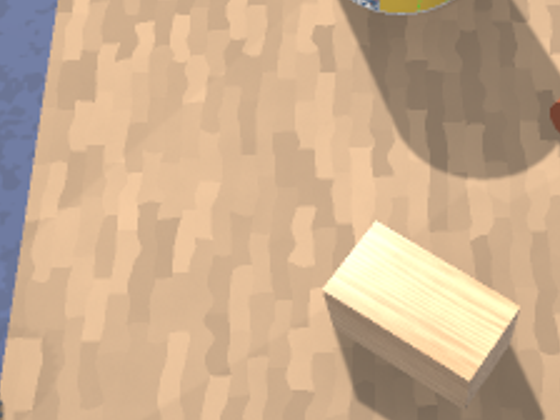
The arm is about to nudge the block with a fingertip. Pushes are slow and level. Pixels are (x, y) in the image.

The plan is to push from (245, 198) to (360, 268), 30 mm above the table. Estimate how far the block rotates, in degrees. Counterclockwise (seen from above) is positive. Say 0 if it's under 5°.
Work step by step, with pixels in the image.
In the image, it goes mostly right.
The center of mass is at (421, 317). Projected to the push's height, it's at (421, 304).
The push's line passes through the center of mass.
Pushing right, through the center of mass, slides it with almost no turn.
Answer: 0
